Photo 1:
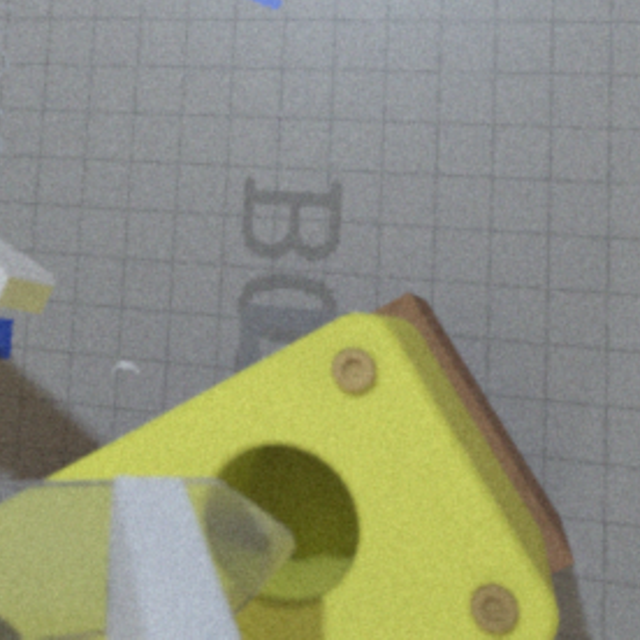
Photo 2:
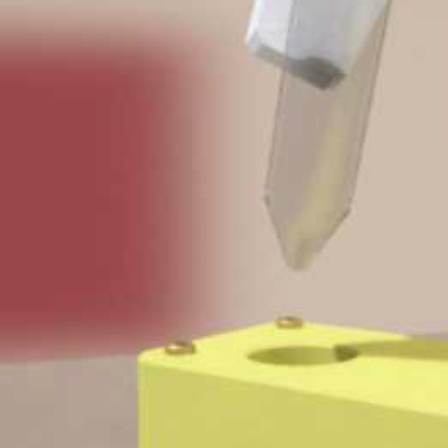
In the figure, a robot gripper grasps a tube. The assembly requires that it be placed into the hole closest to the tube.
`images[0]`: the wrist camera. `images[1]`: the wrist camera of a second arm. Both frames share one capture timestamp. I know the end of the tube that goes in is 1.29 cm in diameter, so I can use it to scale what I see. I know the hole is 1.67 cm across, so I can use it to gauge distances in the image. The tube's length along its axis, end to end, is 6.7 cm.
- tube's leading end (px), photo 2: [296, 265]
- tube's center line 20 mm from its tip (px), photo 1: [144, 553]
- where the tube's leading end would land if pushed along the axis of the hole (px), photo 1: [299, 525]
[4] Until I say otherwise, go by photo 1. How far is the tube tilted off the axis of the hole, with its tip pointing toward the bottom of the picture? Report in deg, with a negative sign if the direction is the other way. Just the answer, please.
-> 3
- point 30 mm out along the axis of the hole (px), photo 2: [301, 154]
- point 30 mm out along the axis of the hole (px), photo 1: [228, 567]
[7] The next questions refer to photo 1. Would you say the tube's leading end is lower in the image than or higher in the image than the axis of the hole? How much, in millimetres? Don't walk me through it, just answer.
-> lower, 0.1 mm
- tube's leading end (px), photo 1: [280, 542]
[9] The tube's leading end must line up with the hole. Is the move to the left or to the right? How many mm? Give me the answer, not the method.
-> left, 2.0 mm
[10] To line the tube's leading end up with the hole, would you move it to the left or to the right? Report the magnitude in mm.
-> left, 2.0 mm
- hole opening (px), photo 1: [279, 524]
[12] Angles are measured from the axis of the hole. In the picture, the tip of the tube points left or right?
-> right
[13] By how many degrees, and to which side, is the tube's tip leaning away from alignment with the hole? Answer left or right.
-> 28 degrees, right
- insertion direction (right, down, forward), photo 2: [0.00, 1.00, 0.06]
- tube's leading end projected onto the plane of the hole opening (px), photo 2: [296, 351]
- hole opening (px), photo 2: [301, 353]
